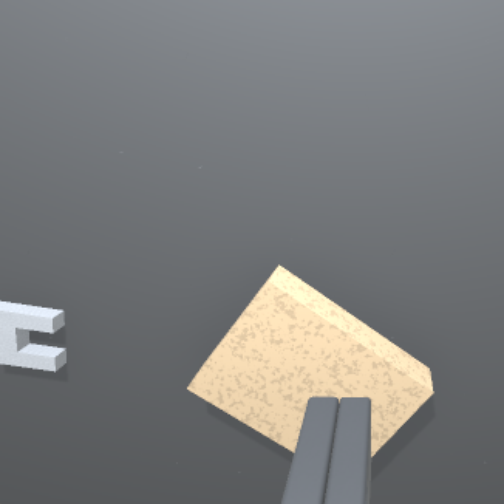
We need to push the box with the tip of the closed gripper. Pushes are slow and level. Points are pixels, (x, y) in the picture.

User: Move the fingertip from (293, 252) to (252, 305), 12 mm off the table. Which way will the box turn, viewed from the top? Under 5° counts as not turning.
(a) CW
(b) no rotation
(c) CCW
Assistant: c

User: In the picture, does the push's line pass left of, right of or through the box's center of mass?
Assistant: Left of it

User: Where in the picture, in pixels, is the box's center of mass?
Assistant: (313, 378)

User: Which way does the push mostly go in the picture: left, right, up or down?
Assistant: down
